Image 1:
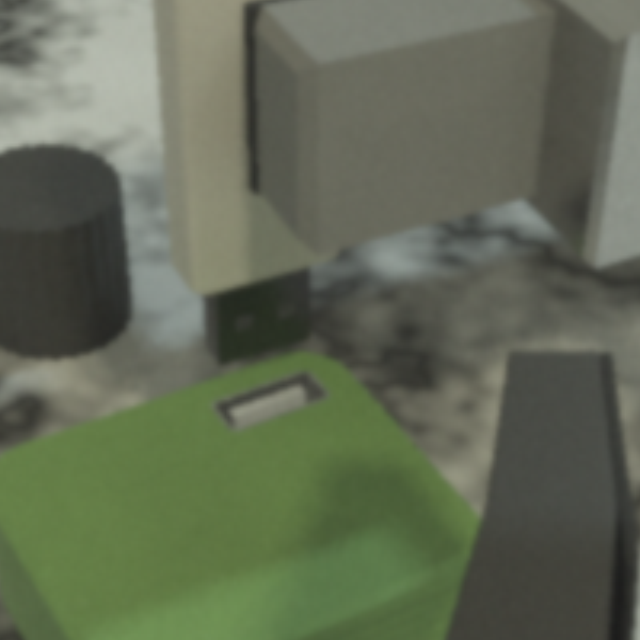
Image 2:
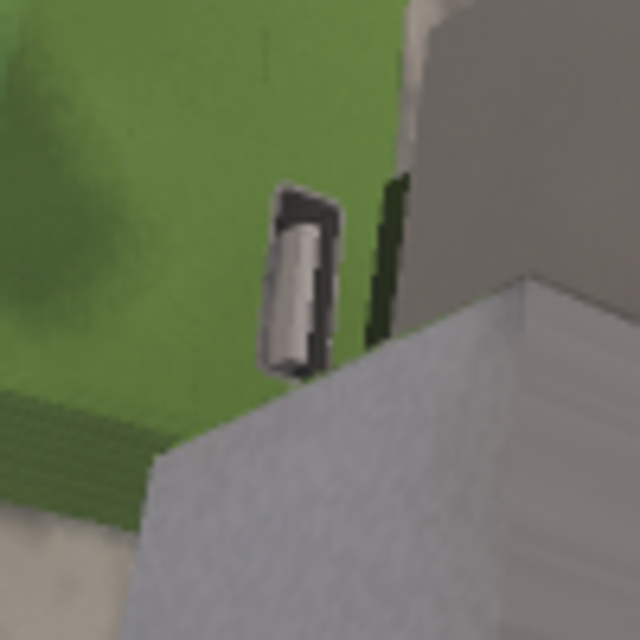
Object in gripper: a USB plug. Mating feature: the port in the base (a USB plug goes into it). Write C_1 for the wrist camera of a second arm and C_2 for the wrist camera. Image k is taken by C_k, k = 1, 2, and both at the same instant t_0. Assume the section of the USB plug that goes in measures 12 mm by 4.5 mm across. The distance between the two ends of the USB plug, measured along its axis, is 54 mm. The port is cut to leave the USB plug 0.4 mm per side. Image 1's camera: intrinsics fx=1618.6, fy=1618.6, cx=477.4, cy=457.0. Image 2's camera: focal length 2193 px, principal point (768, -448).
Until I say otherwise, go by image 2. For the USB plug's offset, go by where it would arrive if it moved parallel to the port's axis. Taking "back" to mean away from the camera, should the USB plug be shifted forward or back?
forward
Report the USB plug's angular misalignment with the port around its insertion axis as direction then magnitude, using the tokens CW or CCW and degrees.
CW 3
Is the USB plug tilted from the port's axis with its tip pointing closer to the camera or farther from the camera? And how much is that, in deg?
0°
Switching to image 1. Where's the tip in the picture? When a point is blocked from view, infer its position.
(258, 343)
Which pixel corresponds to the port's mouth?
(270, 400)
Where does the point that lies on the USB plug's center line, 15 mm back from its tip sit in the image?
(255, 239)
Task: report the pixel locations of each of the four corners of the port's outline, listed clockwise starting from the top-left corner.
(213, 404), (306, 371), (327, 396), (233, 430)
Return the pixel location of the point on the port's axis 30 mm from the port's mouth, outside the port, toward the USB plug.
(266, 189)
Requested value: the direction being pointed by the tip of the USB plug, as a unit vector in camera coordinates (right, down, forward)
[-0.07, 0.73, 0.67]
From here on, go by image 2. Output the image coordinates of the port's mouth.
(301, 283)
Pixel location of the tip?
(398, 275)
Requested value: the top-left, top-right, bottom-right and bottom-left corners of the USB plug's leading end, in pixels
(382, 182), (432, 205), (414, 371), (360, 351)
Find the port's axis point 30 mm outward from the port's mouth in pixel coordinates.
(596, 129)
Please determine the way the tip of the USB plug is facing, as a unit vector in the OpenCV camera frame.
[-0.72, 0.48, 0.50]
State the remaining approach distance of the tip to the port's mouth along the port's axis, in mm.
6.0 mm
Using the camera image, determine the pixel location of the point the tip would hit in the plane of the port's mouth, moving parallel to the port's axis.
(343, 303)
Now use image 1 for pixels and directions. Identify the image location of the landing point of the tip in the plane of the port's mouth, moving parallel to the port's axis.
(259, 382)
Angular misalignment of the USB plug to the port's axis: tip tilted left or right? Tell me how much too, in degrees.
0°
